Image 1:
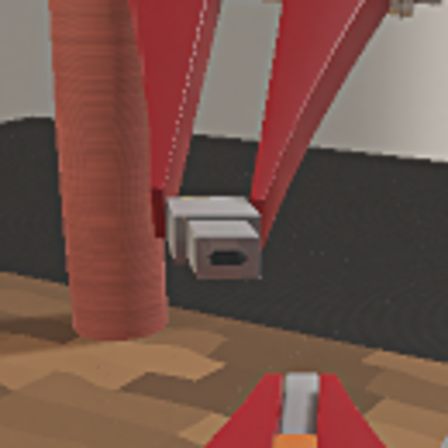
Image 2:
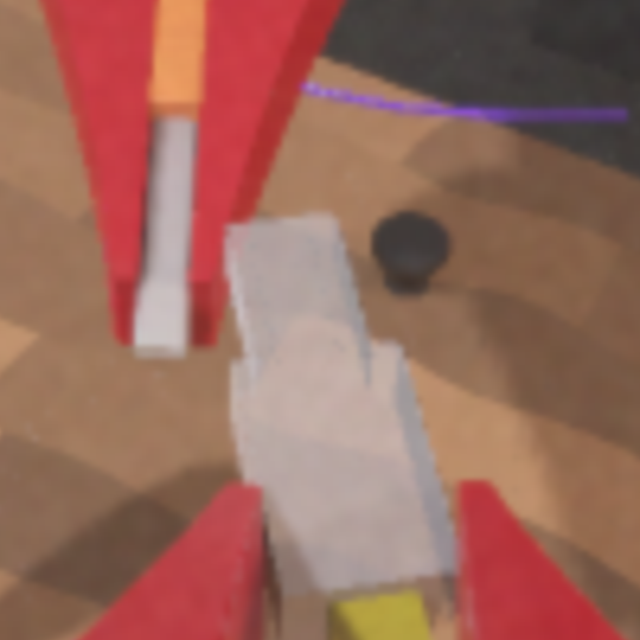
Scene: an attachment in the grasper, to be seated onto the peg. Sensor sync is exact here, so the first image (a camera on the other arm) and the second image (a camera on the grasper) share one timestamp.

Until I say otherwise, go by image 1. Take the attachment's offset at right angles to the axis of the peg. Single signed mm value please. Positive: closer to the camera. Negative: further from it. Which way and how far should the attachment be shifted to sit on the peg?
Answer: -19
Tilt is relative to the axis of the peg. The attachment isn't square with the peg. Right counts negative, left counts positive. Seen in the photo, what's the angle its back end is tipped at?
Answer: 11.0°
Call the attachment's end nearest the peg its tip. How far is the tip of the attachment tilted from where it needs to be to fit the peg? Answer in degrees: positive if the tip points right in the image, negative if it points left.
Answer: +11.0°
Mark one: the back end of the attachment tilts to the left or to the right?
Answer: left
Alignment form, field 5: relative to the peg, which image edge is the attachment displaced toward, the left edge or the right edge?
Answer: Left edge
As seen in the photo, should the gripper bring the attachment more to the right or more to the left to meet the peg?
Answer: It should bring it more to the right.
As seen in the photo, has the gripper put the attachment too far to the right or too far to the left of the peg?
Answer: It has put it too far to the left.
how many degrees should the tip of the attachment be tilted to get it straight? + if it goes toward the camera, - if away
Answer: -3.4°
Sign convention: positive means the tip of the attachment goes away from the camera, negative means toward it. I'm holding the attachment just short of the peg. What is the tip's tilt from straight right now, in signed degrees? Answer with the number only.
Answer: -3.4
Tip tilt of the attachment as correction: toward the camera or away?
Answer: As correction, the tip should be tilted 3.4° away from the camera.
